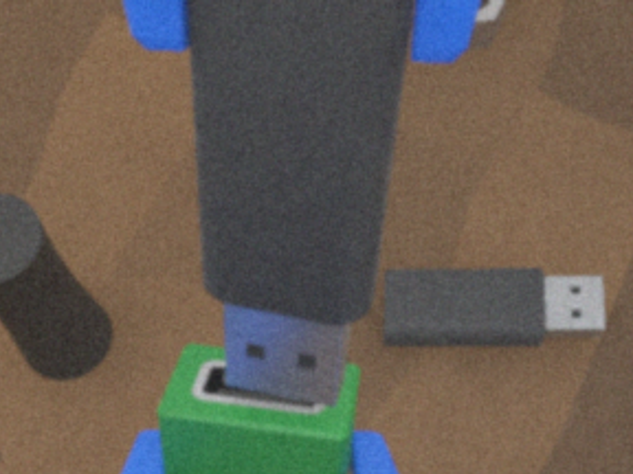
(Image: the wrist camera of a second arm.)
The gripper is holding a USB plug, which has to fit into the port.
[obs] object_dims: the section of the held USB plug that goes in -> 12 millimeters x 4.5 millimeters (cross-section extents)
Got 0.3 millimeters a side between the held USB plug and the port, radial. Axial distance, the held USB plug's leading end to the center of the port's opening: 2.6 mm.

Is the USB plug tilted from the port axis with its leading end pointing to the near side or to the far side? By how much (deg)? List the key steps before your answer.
If it were straight, the USB plug would be seen about 52° from end-on
It's seen about 47° from end-on
Its rear end leans 52 - 47 = 5° to the near side, so its leading end points to the far side
So: 5° to the far side
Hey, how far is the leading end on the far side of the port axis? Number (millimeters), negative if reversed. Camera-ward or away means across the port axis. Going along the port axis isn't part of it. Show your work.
Leading end at (285, 383), port at (261, 386)
Gap along the axis ≈ 2.6 mm
Pushed straight in, it lands at (284, 402)
Its miss has a component of 15.6 px to the near side
Scale that way ≈ 5.75 px/mm
Offset = 15.6 / 5.75 = 2.7 mm
So: -2.7
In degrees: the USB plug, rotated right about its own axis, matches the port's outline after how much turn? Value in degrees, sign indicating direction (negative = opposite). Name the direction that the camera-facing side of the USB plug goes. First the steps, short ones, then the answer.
Across its leading end, its midline runs from (231, 372) to (340, 394)
Matched to the port, that would run from (229, 375) to (341, 391)
So it's rolled about 5° left
So: 5
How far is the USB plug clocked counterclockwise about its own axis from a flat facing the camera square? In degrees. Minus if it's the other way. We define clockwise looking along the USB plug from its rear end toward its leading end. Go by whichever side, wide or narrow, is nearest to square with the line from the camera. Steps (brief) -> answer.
Across its leading end, its midline runs from (231, 372) to (340, 394)
Square to the camera, that would run from (228, 381) to (341, 385)
So it's rolled about 13° clockwise
So: -13
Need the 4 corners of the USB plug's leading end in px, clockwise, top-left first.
(237, 358), (344, 380), (335, 409), (224, 386)
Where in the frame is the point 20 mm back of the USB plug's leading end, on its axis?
(291, 217)
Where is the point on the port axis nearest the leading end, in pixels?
(262, 367)
